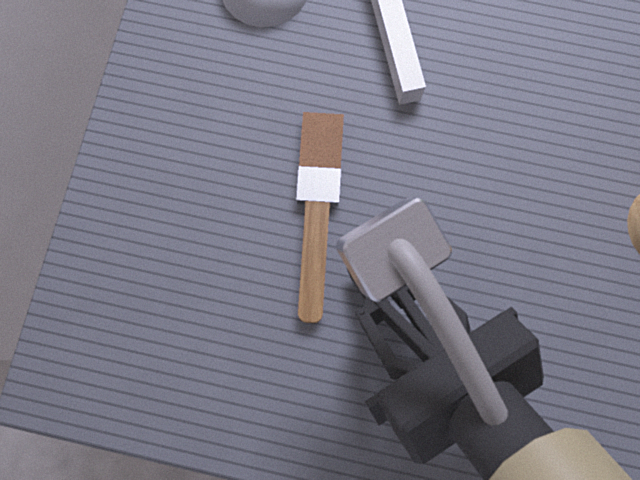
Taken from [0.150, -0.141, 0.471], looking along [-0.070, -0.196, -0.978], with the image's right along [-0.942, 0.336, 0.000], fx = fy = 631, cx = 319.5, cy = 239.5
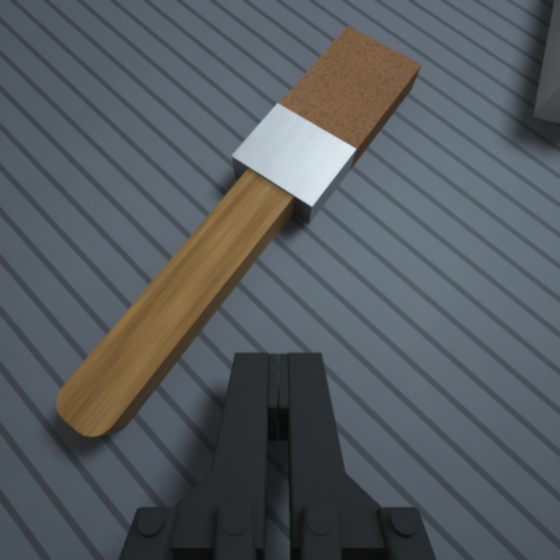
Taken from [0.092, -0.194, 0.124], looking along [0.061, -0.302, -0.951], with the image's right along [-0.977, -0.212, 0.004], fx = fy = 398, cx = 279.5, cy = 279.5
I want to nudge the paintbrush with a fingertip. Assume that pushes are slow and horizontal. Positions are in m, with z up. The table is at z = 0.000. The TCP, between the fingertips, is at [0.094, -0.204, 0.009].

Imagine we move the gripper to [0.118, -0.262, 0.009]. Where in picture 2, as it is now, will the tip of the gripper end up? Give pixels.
[243, 181]

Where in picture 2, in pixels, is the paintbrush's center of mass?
[270, 192]

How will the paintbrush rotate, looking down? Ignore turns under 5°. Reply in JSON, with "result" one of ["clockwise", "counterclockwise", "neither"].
{"result": "clockwise"}

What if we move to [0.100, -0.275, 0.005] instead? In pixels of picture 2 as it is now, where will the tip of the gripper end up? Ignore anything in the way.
[304, 164]
